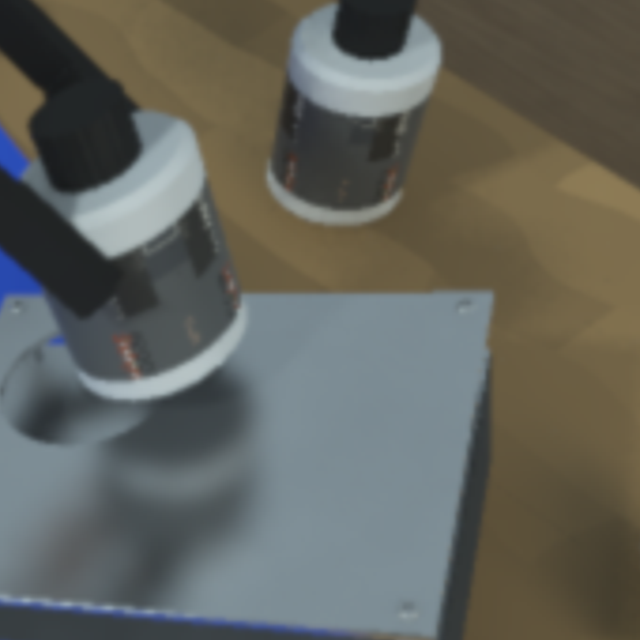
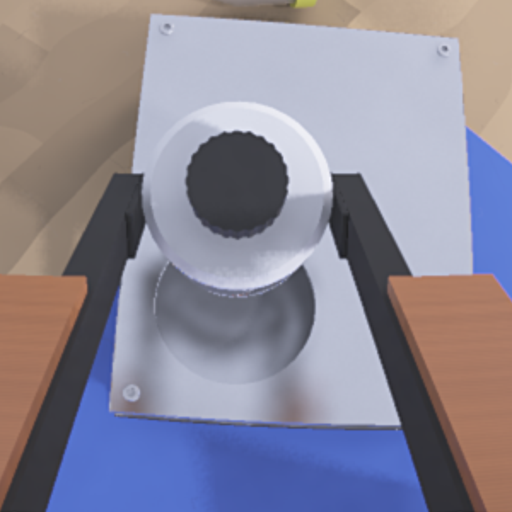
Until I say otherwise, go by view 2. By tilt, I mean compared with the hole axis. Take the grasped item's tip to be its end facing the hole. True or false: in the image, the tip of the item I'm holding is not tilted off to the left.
True

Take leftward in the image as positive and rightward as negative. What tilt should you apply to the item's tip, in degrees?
3°

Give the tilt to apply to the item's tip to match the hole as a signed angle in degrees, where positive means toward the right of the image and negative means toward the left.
-3°

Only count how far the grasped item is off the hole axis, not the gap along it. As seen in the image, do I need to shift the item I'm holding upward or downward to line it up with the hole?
downward

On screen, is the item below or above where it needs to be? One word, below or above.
above

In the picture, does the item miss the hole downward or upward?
It misses upward in the picture.

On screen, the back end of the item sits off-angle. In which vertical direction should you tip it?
Up

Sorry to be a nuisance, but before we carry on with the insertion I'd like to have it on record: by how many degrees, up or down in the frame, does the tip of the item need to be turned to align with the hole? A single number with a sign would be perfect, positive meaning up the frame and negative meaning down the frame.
-9°
